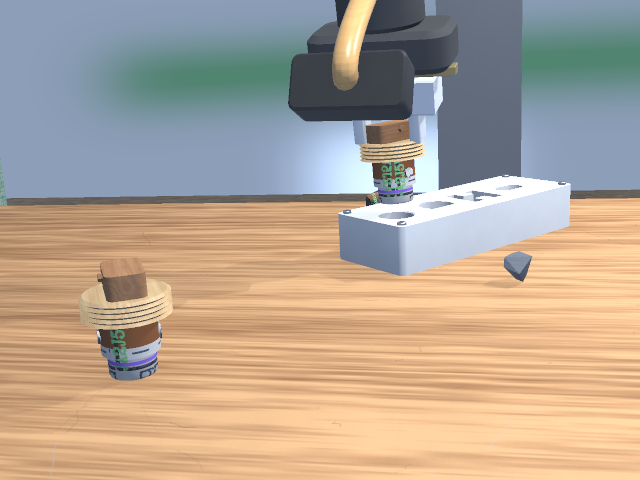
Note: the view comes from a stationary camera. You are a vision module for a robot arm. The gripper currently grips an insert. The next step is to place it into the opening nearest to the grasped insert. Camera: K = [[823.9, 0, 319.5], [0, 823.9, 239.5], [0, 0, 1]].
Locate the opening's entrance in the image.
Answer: [396, 214]
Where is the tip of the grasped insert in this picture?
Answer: [396, 200]
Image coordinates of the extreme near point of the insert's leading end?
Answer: [396, 204]
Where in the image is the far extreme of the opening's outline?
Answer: [395, 210]
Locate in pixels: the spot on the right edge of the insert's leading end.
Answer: [412, 199]
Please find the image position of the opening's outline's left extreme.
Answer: [378, 215]
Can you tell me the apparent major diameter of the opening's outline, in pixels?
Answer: 36 px
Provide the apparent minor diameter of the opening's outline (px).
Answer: 8 px
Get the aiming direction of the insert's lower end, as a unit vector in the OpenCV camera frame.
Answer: [0.10, 0.97, 0.23]
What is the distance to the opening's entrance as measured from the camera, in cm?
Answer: 55.6 cm
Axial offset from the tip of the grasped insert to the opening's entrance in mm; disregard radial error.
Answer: 8.7 mm
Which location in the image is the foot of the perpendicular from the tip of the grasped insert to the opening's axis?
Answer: [395, 201]
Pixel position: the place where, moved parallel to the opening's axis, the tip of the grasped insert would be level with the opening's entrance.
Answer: [396, 213]
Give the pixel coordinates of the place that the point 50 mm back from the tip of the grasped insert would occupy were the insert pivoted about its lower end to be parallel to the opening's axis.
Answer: [394, 126]
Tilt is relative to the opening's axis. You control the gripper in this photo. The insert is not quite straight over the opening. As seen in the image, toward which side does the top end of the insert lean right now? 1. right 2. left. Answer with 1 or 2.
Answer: 2
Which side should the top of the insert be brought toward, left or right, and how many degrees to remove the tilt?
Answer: Right, 3.0°
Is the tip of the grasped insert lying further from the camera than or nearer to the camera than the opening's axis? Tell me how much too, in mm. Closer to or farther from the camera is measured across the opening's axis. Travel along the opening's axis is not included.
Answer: Can't tell exactly from this view: probably between 7.0 mm nearer and 6.0 mm further. I'd look again from closer, or from another side.
